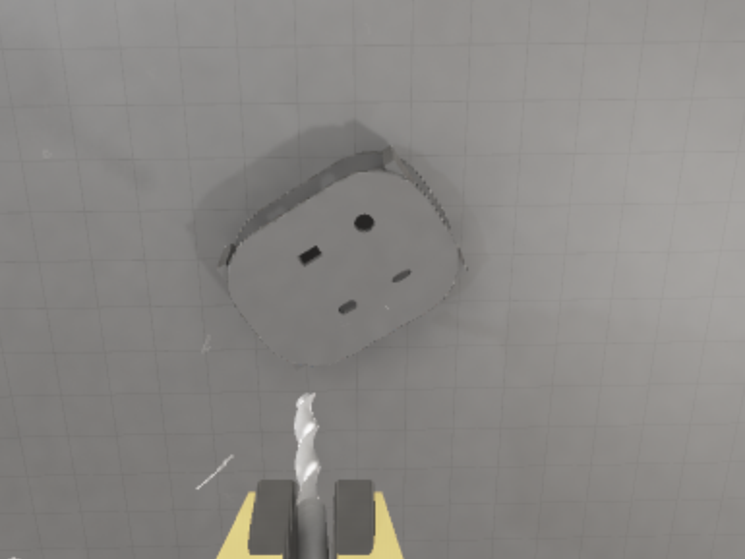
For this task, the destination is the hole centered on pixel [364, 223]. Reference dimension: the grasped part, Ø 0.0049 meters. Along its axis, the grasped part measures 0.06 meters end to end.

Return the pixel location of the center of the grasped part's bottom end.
(305, 399)
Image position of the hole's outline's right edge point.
(374, 223)
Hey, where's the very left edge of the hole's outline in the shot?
(354, 223)
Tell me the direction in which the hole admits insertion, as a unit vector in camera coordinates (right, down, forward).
[-0.02, -0.35, 0.94]
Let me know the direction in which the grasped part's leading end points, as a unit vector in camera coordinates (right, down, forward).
[-0.09, -0.28, 0.96]
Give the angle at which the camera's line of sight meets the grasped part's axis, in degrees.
31.7°
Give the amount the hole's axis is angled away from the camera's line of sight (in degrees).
22.8°
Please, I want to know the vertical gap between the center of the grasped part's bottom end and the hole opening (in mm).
44.8 mm
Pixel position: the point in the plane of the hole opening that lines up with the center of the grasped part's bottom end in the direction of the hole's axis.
(313, 295)
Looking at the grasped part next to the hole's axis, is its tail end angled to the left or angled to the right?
right
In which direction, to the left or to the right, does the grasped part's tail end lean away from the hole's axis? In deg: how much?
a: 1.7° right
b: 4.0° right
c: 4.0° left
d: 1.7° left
b
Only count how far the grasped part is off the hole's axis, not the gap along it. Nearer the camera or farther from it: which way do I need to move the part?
Nearer the camera.
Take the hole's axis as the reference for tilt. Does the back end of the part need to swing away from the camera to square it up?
Yes
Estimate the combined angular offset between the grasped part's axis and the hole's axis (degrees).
5.8°
